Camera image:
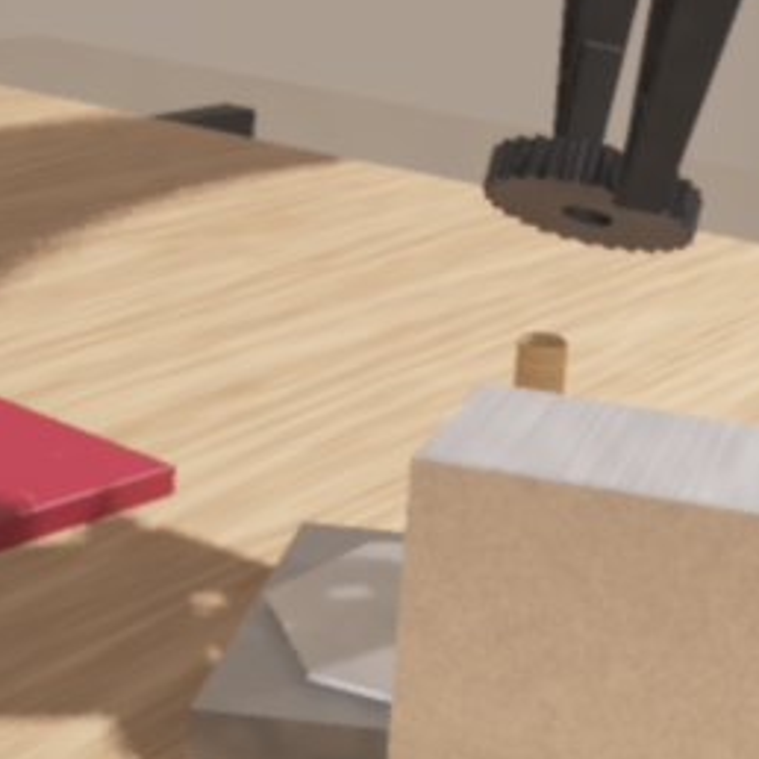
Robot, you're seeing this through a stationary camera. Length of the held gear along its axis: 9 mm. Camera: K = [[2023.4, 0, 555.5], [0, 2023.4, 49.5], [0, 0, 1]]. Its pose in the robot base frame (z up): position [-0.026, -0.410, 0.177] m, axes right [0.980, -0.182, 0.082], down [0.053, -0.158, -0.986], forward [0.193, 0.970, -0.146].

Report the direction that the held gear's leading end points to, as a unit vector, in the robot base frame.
[-0.25, -0.44, -0.86]

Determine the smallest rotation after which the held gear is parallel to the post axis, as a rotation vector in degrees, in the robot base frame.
[22, -14, 1]

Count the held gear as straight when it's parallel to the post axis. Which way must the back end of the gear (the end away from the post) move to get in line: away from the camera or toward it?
Toward it

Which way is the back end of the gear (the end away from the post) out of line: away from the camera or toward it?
Away from the camera

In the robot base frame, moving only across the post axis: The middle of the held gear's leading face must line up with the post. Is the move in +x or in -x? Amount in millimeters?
5.8 mm -x

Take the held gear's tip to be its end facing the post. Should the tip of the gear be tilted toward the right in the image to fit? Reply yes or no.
yes

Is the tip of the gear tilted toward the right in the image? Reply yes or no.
no

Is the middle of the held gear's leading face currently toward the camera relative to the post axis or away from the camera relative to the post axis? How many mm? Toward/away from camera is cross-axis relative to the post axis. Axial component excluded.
Unclear from this view: somewhere between 10.0 mm toward and 2.0 mm away. I'd look again from closer, or from another side.

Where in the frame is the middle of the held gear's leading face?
(587, 216)

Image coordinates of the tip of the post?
(543, 336)

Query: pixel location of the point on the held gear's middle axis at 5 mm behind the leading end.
(593, 193)

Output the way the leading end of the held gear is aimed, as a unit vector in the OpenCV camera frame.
[-0.23, 0.91, -0.35]

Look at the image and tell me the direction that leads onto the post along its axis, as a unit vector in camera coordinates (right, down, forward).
[-0.09, 0.99, 0.06]

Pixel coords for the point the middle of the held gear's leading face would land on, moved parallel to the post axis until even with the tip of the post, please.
(576, 343)
